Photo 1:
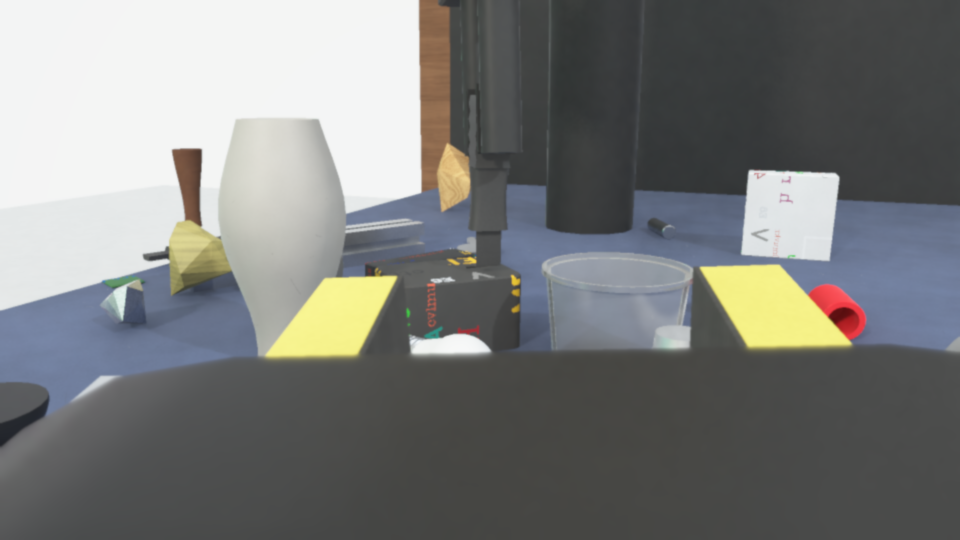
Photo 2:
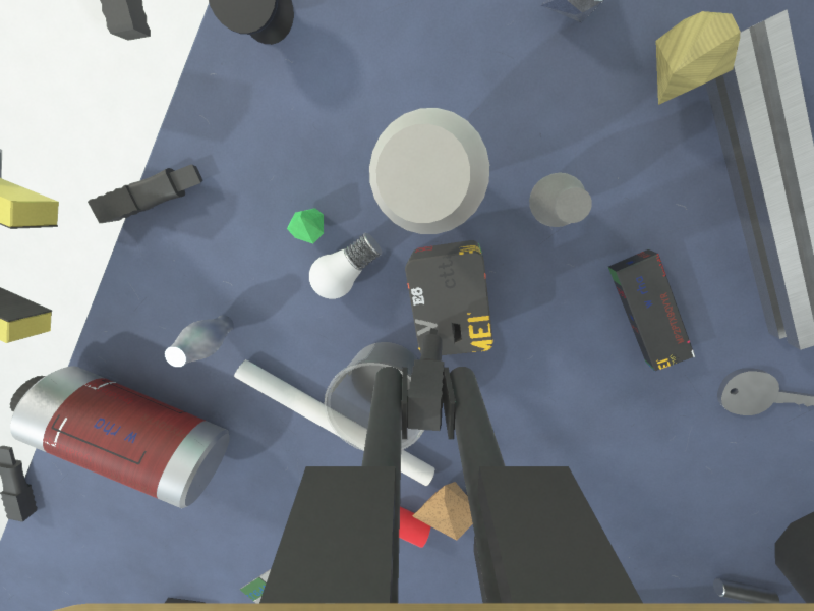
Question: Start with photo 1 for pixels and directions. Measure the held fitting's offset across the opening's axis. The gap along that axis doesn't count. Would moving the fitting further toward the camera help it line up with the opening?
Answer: No

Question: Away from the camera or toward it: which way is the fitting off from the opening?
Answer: toward

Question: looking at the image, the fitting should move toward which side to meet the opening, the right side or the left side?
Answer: the left side

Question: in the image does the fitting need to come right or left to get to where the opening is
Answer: left

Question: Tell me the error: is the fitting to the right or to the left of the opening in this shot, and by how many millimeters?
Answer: To the right, 3.9 millimeters
